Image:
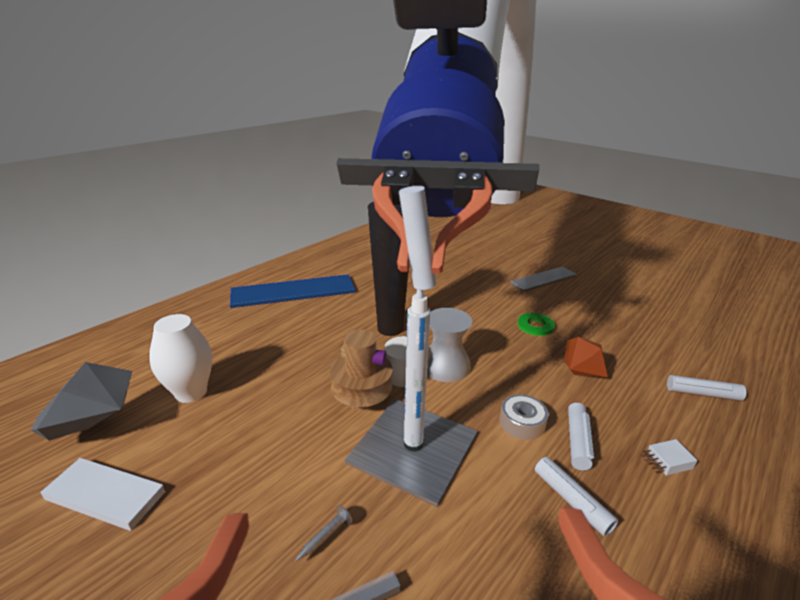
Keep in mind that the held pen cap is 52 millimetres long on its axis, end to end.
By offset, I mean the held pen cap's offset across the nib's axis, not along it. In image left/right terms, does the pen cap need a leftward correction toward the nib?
Yes

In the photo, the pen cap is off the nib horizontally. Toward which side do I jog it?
The left side

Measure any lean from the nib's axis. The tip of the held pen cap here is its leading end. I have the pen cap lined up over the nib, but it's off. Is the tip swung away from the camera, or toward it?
Toward the camera.

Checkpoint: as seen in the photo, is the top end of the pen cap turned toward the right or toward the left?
left

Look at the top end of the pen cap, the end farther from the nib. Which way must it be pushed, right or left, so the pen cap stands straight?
Right

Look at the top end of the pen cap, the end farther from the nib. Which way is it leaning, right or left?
Left

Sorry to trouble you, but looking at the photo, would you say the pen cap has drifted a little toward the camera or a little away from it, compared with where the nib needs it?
toward

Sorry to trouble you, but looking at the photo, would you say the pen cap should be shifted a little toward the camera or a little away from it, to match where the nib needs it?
away
